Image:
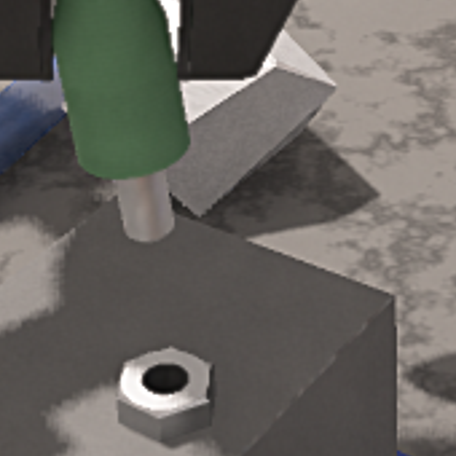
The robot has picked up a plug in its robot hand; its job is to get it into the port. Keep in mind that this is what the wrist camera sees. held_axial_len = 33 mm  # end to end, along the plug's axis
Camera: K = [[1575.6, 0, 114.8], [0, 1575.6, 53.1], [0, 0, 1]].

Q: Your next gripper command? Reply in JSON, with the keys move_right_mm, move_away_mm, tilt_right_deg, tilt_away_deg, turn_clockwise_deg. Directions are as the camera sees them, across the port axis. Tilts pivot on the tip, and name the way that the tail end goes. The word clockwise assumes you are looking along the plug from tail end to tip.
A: {"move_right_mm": 0.1, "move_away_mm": 2.1, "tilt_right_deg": 5, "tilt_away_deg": -1, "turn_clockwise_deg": 0}
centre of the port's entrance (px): [165, 379]
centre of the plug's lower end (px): [150, 232]
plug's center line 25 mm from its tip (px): [110, 31]
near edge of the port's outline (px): [166, 395]
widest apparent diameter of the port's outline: 48 px
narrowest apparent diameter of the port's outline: 32 px
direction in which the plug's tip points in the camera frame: [0.18, 0.87, 0.46]
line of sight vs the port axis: 50°
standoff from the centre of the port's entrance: 0.0225 m
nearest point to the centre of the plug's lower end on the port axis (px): [150, 221]
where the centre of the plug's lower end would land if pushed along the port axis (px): [165, 391]
